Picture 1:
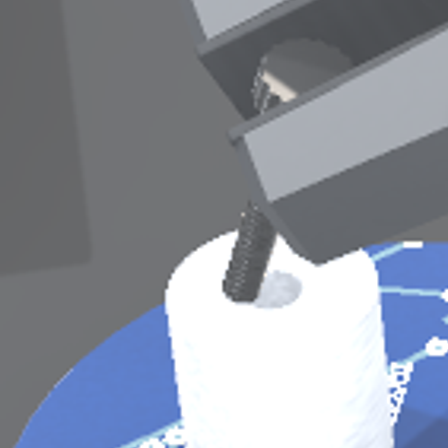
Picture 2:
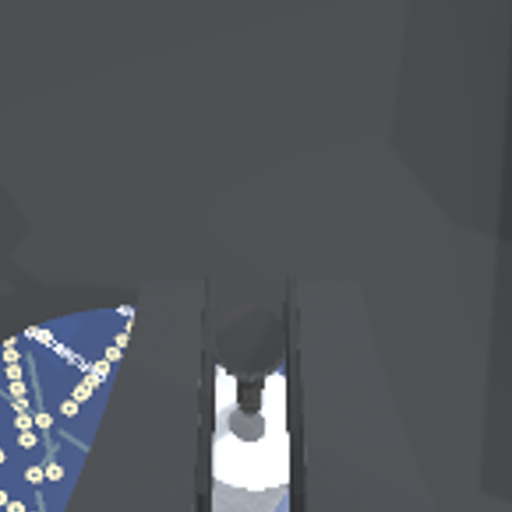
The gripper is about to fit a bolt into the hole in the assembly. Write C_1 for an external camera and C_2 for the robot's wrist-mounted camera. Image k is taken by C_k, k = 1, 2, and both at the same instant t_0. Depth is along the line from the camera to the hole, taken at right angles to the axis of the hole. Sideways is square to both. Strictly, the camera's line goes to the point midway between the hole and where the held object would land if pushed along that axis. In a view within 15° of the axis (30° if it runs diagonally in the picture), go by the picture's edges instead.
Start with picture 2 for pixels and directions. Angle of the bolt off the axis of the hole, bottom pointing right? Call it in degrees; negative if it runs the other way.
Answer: 7

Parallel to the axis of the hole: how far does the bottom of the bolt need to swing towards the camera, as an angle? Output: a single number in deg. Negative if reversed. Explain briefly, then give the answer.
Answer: Bottom at [250, 403]
20 mm back along its center line: [250, 351]
If it were straight, that would be at [302, 312]
The difference has a component of 52.7 px towards the camera
At about 8.11 px/mm, that's 52.7 / 8.11 = 6.5 mm
Its rear end leans asin(6.5 / 20) = 19° that way, so its bottom points away from the camera
So: 19

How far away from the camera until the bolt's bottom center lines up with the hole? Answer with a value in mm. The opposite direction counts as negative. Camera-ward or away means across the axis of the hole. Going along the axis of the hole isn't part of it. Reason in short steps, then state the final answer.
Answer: Picture 2: bottom at [250, 403], hole at [247, 424]
Picture 1: bottom at [240, 290], hole at [272, 289]
Let g be the gap along the axis, d the offset away from picture 2's camera, and s the offset to the right in picture 2
s ≈ -0.9 mm
In picture 2 it looks 2.2 mm out along the axis: 0.52 g + 0.85 d = 2.2
In picture 1 it looks 0.3 mm out along the axis: 0.78 g + 0.16 d + 0.61 s = 0.3
Solving: g = 0.6 mm, d = 2.2 mm
So: -2.2

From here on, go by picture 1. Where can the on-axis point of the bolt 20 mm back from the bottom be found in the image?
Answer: [298, 114]

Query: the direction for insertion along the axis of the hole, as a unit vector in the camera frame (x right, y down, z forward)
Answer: [0.01, 0.80, 0.61]

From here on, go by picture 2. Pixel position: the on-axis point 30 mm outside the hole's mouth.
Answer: [330, 283]

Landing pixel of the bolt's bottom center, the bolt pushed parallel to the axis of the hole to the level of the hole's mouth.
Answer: [248, 405]

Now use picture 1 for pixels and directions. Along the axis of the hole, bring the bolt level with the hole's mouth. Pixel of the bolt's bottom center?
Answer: [241, 296]

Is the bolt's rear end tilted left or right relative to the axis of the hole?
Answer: right
